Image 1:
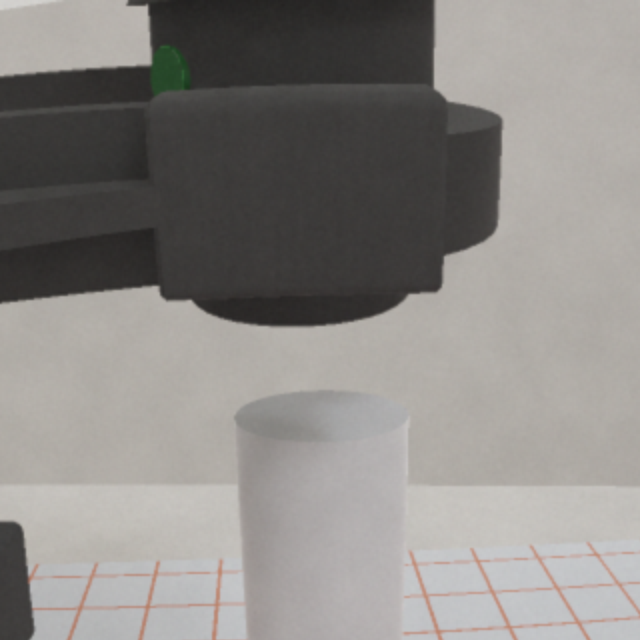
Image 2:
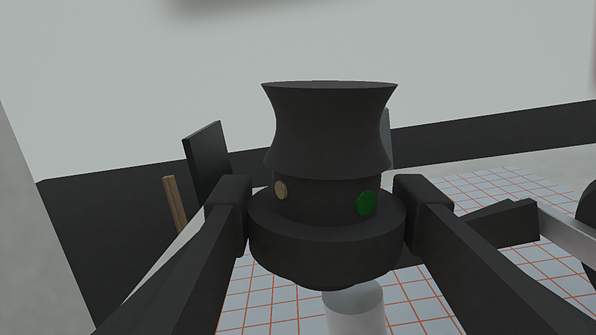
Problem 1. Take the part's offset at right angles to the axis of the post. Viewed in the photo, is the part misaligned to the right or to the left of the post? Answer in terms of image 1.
Left
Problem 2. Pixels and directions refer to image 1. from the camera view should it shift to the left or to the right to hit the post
to the right
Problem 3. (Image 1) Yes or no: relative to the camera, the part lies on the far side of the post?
Yes
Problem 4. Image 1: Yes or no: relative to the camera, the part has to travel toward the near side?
Yes
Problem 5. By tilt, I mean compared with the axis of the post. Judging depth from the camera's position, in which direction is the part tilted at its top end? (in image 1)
Toward the camera's position
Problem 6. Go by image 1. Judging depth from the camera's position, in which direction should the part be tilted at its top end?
Away from the camera's position
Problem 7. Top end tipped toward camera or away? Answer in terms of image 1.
toward
